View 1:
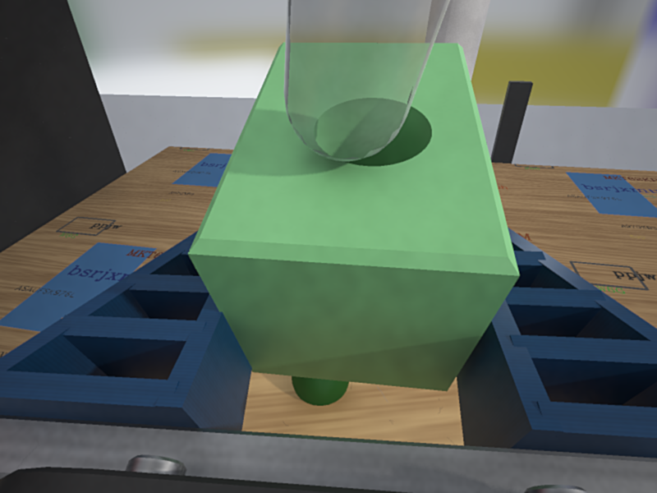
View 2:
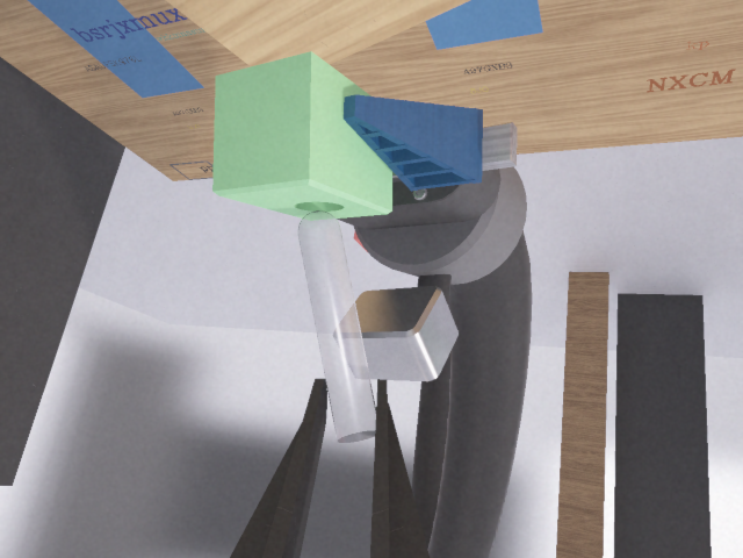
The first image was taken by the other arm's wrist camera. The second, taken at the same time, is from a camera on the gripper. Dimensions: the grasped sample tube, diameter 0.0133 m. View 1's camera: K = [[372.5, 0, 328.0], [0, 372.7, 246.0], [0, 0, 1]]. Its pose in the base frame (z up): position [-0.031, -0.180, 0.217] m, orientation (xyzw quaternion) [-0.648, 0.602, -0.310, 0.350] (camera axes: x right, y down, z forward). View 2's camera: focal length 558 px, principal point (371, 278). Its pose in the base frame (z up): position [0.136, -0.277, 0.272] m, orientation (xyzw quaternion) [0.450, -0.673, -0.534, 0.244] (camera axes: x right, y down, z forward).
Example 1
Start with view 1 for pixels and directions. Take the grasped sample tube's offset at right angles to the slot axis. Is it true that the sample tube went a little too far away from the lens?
No

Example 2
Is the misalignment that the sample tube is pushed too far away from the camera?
No

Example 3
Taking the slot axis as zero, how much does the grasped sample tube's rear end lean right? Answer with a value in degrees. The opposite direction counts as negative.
10

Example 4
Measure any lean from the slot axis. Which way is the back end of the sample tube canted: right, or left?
It's canted right.

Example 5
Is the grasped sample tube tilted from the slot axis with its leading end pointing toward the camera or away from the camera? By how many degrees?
away, 6°

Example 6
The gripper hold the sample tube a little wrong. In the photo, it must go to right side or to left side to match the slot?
Right side

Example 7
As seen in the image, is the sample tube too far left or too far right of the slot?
Too far left
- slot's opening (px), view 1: (372, 128)
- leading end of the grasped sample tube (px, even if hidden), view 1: (337, 144)
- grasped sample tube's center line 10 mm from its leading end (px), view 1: (353, 66)
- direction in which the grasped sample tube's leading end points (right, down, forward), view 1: [-0.13, 0.54, 0.83]
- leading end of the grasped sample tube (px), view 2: (315, 211)
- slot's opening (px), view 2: (319, 206)
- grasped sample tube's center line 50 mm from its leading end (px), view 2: (346, 372)
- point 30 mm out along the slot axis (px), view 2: (317, 307)
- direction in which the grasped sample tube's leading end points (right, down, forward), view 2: [-0.20, -0.98, 0.07]
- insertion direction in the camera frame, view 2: [0.01, -1.00, 0.06]
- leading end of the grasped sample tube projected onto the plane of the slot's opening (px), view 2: (315, 210)
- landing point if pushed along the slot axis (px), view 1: (337, 147)

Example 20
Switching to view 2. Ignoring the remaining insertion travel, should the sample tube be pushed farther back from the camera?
No.

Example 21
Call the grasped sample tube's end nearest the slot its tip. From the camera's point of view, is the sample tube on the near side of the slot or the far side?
The far side.
